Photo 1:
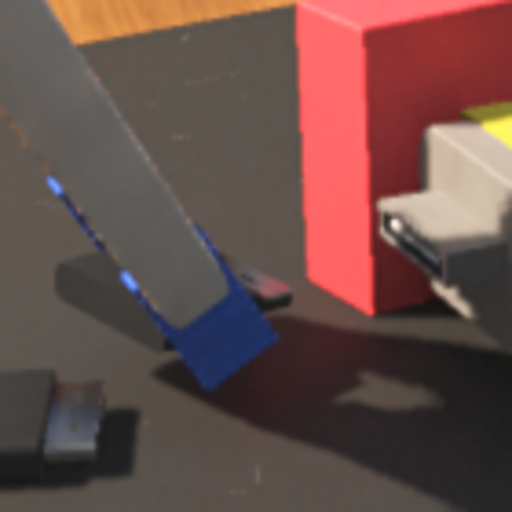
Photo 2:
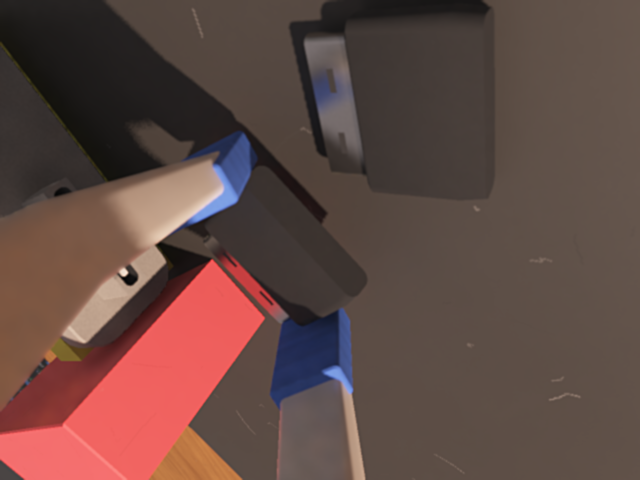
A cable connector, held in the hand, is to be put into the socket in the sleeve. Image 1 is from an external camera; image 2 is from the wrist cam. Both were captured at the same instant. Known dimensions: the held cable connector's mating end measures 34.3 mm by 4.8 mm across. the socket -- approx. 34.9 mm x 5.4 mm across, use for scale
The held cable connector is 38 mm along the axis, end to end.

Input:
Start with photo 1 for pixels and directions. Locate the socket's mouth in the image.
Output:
(411, 243)
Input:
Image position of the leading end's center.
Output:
(243, 274)
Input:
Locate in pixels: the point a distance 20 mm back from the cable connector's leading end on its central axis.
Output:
(174, 290)
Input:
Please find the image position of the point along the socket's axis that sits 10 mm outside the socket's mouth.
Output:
(370, 251)
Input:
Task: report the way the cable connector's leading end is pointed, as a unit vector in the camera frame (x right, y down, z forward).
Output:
[0.68, -0.14, 0.72]
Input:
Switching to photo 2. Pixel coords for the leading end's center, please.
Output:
(246, 279)
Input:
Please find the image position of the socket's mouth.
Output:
(98, 238)
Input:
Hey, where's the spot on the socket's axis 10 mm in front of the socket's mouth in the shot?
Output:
(116, 232)
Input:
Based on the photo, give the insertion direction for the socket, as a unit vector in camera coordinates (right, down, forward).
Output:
[-0.76, 0.15, 0.63]
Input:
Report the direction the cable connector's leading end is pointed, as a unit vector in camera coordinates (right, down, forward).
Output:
[-0.49, 0.36, 0.79]
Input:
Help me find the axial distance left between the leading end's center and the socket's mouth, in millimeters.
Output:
29.0 mm
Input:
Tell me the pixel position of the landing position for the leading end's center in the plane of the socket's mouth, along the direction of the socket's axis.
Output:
(187, 288)
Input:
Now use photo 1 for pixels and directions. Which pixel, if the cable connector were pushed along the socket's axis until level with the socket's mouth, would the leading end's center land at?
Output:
(361, 252)
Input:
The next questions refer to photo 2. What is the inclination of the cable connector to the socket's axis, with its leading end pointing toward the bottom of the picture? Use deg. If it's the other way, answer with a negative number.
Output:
15
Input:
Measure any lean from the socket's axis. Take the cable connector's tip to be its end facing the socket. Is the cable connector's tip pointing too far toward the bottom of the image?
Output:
Yes
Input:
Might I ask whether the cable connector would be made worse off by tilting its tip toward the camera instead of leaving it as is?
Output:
No
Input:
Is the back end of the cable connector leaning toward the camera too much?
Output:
Yes
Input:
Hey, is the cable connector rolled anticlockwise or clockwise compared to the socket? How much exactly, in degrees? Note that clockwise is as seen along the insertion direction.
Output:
clockwise, 4°
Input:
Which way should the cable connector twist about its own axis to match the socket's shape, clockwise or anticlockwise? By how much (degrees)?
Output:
anticlockwise, 4°
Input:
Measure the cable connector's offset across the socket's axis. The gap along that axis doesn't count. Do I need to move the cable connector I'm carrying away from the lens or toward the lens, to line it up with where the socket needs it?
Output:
I need to move it toward the lens.
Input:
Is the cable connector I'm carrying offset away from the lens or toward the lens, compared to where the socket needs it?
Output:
It's offset away from the lens.
